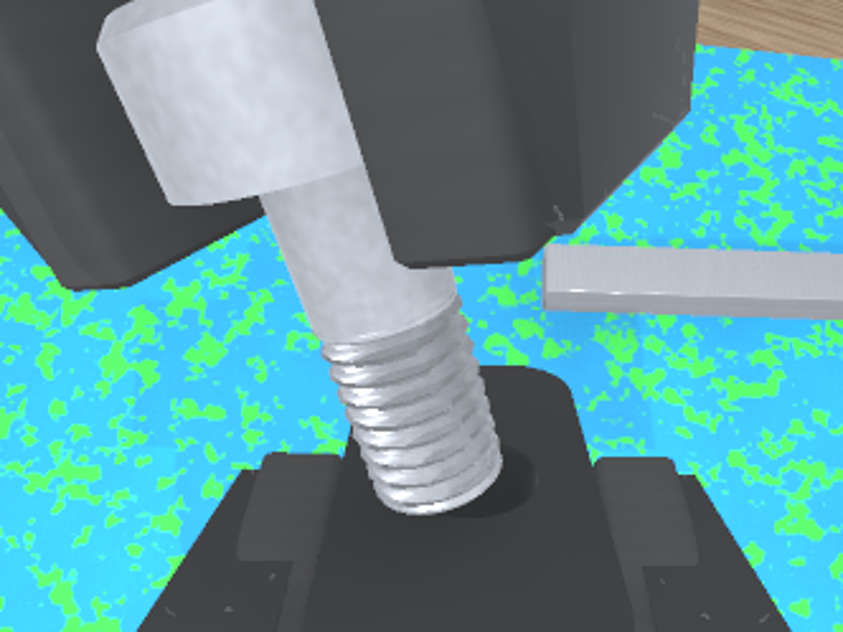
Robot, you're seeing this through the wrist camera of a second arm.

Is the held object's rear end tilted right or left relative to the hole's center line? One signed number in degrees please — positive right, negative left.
-14.4

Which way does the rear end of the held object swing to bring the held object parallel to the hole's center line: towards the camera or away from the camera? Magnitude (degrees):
0.4° towards

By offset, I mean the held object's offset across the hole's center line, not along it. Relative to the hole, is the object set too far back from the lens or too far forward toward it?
Too far forward toward the lens, 3.7 mm.

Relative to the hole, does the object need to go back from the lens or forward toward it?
Back from the lens, 3.7 mm.

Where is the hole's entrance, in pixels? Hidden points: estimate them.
(470, 475)

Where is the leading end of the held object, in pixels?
(440, 475)

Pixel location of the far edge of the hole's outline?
(468, 439)

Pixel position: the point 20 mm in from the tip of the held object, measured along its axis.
(352, 209)

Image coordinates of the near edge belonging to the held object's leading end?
(439, 514)

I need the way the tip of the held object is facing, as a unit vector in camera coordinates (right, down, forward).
[0.24, 0.81, 0.54]

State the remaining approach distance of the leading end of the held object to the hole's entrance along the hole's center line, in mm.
2.6 mm

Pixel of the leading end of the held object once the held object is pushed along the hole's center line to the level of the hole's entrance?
(441, 503)

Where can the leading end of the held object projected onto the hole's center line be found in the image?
(470, 448)
